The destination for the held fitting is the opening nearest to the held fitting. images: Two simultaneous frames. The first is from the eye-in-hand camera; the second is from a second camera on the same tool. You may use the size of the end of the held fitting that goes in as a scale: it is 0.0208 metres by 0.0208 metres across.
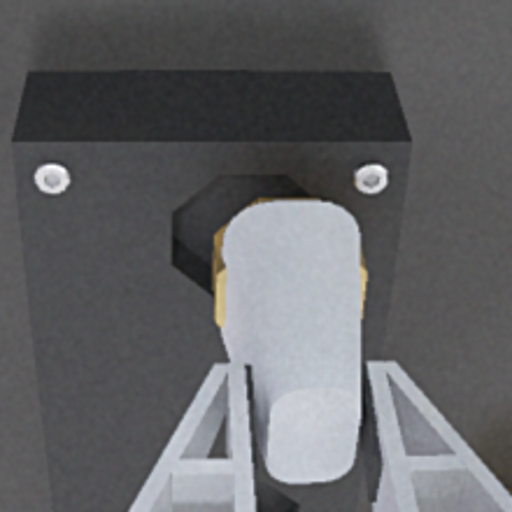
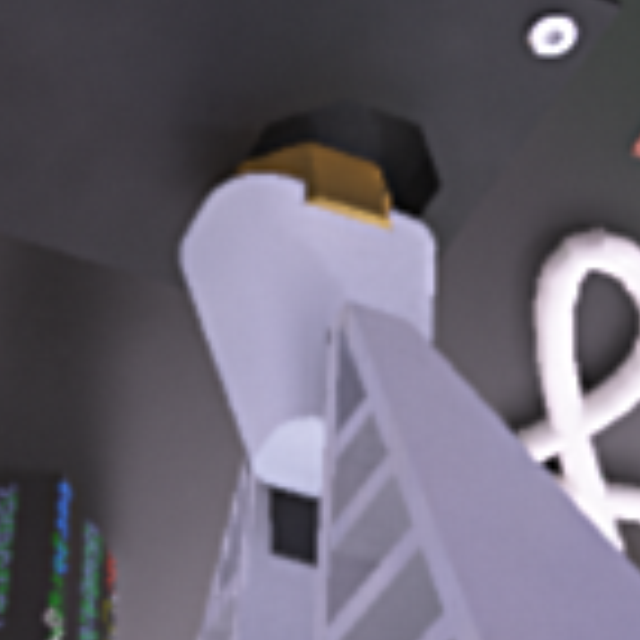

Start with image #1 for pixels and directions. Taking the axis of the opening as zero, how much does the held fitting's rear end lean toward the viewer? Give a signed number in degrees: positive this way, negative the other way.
1
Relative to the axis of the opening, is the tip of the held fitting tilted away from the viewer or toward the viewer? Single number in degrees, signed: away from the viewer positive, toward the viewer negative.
1
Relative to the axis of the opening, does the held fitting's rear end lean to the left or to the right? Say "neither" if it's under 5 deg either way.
neither
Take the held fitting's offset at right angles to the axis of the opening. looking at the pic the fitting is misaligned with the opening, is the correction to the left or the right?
to the left
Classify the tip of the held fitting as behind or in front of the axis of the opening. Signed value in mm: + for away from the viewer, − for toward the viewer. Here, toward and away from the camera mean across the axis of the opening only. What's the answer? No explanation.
3
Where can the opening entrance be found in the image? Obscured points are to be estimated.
[250, 239]
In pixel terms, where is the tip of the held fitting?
[283, 253]
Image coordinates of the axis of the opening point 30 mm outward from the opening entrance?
[261, 385]
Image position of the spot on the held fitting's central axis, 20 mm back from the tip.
[298, 343]
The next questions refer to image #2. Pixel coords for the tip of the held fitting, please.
[301, 212]
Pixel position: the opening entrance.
[337, 185]
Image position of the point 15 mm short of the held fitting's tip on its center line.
[315, 302]
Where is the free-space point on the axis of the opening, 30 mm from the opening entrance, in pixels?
[368, 368]
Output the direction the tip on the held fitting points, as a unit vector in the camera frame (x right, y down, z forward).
[-0.03, -0.64, 0.77]
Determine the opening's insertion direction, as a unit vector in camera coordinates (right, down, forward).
[-0.01, -0.61, 0.79]
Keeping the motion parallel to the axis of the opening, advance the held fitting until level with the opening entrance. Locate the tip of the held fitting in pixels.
[301, 210]
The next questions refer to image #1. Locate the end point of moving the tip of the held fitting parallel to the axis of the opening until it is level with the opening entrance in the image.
[283, 251]
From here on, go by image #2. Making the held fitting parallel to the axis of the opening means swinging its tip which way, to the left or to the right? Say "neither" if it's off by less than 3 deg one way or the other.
neither
